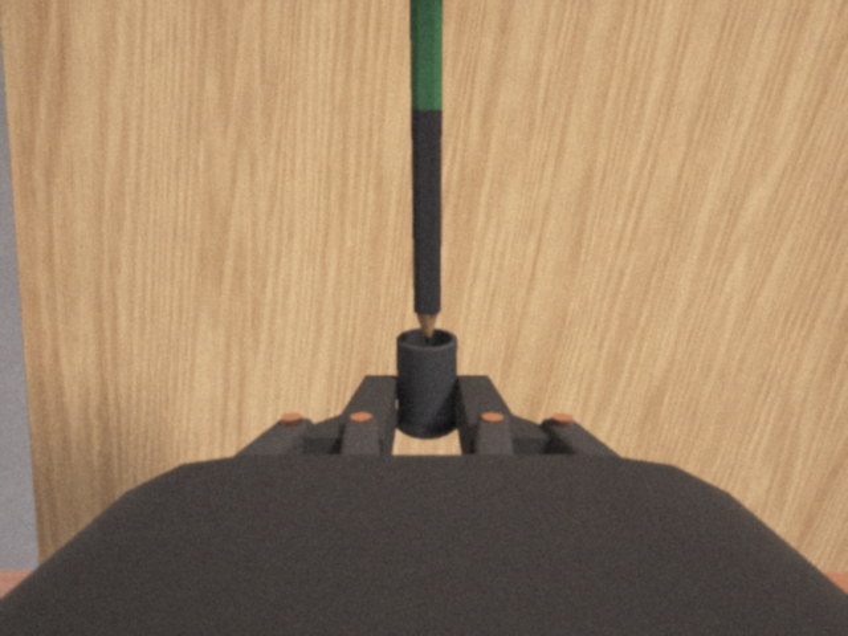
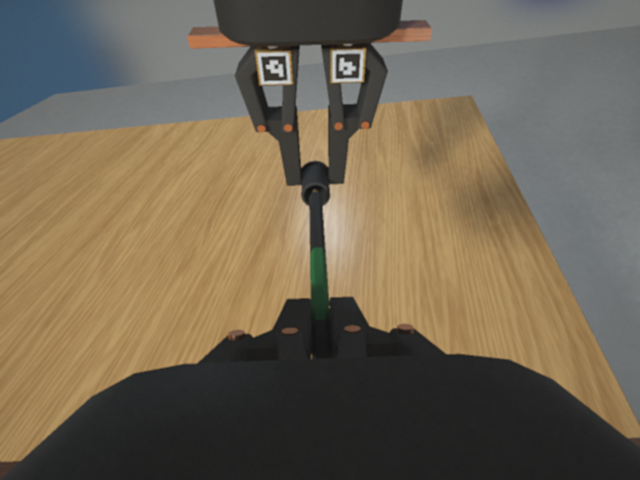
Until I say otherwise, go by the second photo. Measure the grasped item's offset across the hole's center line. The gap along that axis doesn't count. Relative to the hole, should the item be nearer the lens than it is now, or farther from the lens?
Farther

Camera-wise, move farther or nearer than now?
Farther

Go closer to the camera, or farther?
Farther.
